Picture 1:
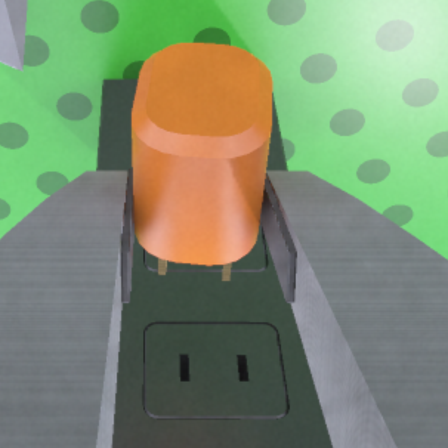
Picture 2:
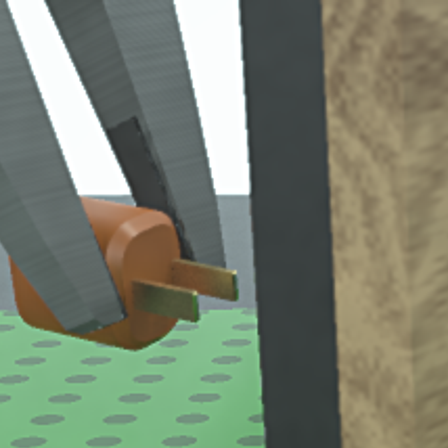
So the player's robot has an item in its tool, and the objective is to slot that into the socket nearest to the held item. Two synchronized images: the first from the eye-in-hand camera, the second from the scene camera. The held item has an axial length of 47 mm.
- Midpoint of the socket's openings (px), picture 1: x=213, y=367
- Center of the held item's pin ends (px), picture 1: x=194, y=266
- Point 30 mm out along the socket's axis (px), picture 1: x=222, y=276
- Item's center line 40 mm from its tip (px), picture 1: x=202, y=118
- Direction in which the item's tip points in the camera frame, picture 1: [0.00, 0.74, 0.67]
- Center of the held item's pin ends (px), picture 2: x=217, y=296
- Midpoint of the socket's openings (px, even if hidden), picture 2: x=345, y=286
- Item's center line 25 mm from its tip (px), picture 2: x=121, y=276
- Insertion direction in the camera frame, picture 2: [0.87, 0.16, -0.46]
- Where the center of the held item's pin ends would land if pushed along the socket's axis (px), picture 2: x=330, y=313
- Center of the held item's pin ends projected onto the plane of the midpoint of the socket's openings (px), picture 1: x=189, y=351
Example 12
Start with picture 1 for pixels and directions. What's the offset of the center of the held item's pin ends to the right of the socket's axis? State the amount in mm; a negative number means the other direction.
-6
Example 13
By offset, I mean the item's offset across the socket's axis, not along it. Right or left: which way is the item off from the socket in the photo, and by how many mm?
Left, 6 mm
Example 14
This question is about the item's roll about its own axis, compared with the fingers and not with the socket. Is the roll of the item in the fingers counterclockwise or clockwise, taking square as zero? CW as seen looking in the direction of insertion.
Clockwise
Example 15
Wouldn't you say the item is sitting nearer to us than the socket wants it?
No
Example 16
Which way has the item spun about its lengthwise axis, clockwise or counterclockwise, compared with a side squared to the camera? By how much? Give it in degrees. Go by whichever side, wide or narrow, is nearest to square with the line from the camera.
Clockwise, 2.3°
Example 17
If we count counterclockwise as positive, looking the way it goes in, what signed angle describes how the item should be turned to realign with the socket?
7.0°
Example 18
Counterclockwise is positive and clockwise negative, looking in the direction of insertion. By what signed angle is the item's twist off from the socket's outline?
-7.0°
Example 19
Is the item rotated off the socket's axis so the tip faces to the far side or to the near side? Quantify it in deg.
Far side, 3.7°
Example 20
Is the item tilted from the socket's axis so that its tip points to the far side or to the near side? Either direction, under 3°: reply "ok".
Far side
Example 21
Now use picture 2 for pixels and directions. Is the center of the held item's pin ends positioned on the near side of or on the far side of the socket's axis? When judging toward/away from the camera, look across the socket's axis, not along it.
Near side
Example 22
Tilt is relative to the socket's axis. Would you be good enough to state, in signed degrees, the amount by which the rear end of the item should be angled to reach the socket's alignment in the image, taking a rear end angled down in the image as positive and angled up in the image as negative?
+3.3°
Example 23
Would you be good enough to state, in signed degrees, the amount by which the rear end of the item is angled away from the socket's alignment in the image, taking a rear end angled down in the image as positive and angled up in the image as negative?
-3.3°
